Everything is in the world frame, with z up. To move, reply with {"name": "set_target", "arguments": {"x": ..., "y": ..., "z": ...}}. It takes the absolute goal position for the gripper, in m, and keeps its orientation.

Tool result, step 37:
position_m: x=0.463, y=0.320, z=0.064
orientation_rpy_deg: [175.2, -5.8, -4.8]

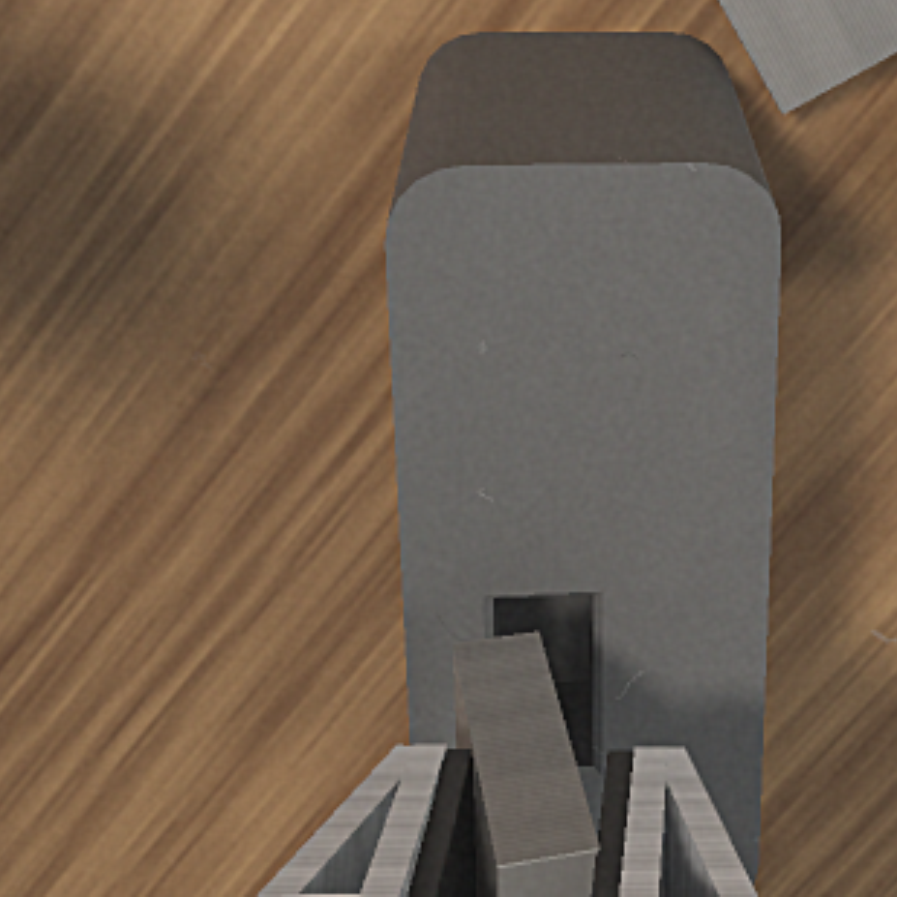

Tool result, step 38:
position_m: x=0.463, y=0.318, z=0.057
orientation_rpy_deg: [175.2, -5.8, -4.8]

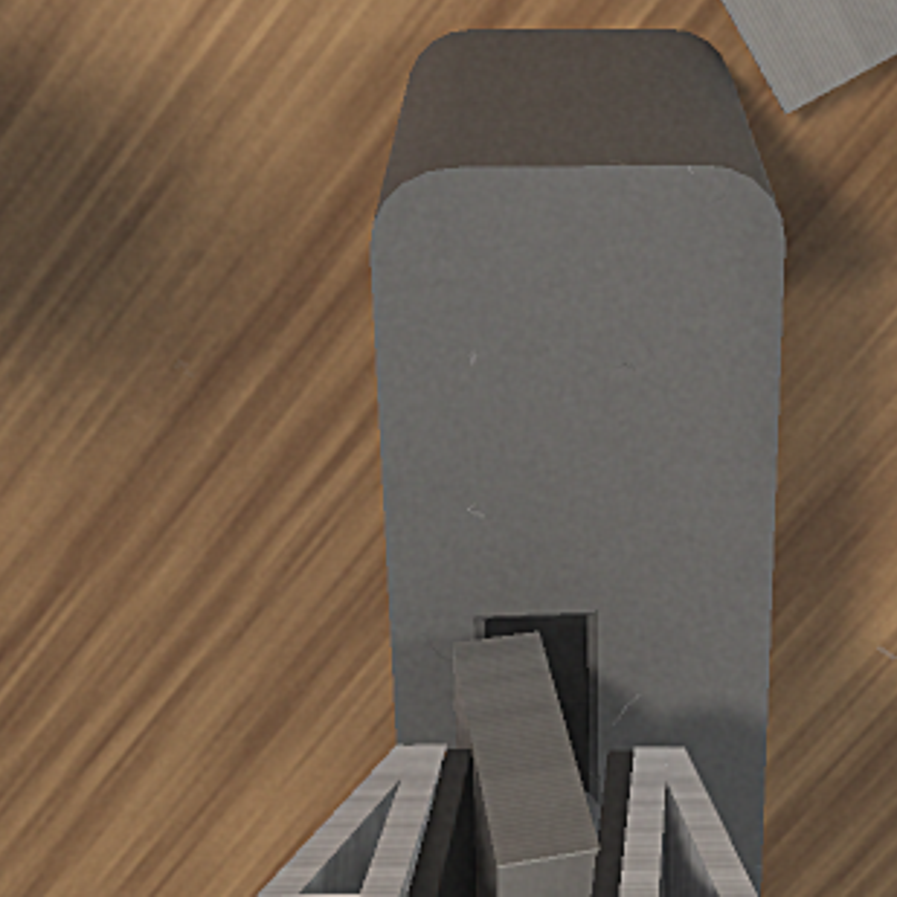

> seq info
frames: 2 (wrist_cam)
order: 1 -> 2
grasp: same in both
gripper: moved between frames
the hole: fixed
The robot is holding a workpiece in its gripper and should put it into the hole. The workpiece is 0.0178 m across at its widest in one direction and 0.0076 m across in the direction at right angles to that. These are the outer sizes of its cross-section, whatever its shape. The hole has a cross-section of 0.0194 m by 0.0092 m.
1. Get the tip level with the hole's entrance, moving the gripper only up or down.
{"name": "set_target", "arguments": {"x": 0.463, "y": 0.318, "z": 0.056}}

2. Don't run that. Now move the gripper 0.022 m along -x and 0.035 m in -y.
{"name": "set_target", "arguments": {"x": 0.441, "y": 0.283, "z": 0.057}}

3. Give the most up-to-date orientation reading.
[175.2, -5.8, -4.8]
